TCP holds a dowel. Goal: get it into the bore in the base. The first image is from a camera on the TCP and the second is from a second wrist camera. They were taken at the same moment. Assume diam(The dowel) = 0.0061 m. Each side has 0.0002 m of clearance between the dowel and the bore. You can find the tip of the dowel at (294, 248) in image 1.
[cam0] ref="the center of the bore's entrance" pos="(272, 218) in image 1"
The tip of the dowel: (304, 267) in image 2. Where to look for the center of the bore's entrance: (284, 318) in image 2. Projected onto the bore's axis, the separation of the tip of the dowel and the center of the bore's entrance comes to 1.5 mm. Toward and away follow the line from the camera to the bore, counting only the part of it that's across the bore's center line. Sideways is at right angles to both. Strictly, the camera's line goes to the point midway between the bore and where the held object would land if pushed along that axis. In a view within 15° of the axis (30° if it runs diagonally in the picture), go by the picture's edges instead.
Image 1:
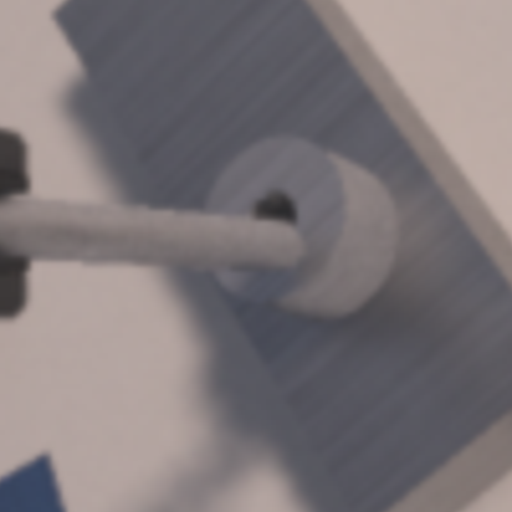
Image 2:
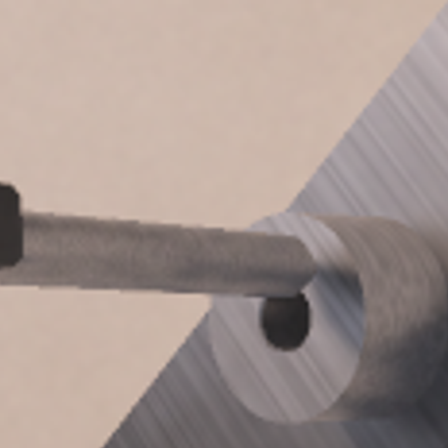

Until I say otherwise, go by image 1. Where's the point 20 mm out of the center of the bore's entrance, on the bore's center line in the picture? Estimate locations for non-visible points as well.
(178, 177)
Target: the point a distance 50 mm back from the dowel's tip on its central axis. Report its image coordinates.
(25, 228)
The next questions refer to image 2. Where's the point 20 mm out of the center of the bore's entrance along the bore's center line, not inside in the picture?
(138, 318)
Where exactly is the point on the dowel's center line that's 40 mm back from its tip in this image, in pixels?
(50, 250)
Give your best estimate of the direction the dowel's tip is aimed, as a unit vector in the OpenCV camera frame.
[0.59, -0.01, 0.81]
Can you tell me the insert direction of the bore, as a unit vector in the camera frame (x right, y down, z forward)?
[0.72, -0.03, 0.69]
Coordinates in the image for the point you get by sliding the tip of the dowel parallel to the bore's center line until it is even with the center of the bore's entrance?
(315, 268)
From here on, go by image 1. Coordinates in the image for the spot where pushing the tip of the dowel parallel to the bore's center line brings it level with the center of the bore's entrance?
(301, 250)
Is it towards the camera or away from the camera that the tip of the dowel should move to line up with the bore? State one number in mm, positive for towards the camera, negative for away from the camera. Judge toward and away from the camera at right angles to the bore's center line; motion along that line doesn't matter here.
-5.9
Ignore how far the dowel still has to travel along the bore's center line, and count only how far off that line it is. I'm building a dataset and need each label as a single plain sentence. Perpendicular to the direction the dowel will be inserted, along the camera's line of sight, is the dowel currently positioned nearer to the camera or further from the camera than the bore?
It is positioned nearer to the camera.
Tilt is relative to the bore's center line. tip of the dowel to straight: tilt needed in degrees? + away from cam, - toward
-4°
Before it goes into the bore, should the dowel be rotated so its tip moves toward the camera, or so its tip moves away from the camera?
It should be rotated so its tip moves toward the camera.
